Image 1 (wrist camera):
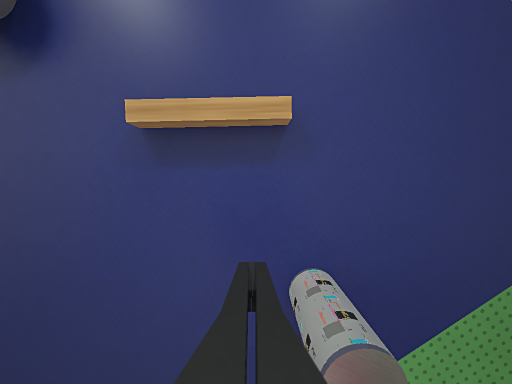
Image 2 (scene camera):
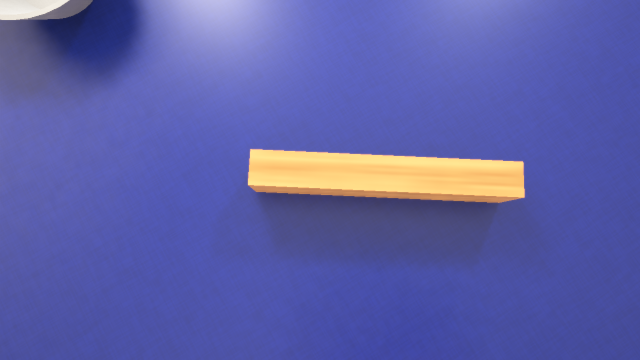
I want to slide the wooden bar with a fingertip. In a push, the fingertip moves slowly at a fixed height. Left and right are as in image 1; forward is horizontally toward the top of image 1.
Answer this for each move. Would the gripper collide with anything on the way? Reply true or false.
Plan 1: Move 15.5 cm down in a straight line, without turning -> false
